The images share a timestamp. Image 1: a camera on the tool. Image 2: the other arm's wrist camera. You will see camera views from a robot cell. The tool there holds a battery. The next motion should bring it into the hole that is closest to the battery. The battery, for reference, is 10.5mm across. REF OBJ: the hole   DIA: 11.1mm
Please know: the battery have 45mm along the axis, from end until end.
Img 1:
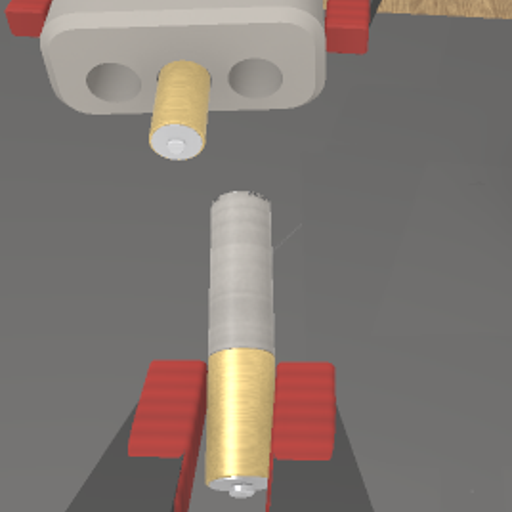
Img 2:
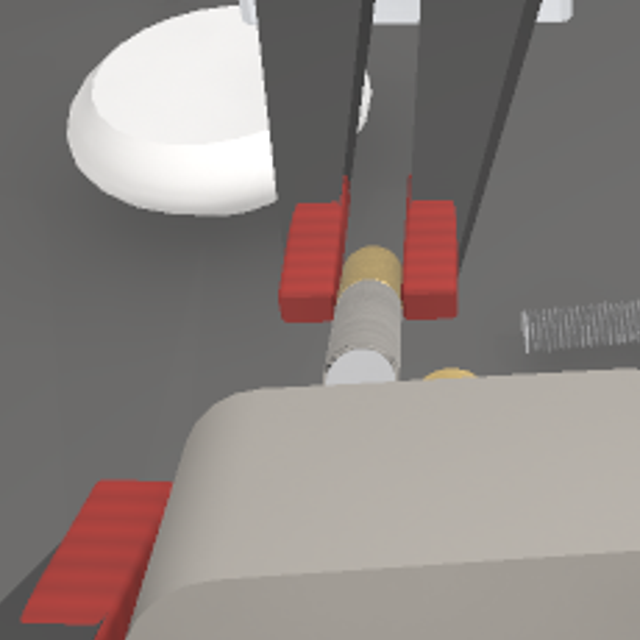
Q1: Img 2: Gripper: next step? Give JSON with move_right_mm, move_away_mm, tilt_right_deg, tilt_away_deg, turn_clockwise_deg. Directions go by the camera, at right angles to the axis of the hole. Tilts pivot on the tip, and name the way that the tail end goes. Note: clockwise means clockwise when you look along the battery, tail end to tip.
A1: {"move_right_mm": -2.8, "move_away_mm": -3.8, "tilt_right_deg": 0, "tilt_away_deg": -11, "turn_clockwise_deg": 0}
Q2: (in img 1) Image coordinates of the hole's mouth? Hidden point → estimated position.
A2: [255, 78]
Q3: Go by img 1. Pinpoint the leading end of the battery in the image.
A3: [241, 203]
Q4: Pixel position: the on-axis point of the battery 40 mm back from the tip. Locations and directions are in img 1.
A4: [241, 453]
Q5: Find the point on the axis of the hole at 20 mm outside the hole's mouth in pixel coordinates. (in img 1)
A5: [253, 153]
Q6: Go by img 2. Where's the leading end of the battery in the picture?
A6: [360, 383]
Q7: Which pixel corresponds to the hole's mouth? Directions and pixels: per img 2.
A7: [324, 503]
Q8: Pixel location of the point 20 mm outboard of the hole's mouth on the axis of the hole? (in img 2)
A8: [338, 393]
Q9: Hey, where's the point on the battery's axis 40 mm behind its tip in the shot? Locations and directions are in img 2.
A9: [371, 282]
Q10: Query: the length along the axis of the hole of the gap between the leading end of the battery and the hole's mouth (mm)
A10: 28 mm
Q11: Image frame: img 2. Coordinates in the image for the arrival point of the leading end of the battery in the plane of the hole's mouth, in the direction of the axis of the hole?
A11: [346, 533]
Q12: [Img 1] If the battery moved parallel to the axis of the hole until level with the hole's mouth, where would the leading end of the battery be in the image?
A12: [245, 94]
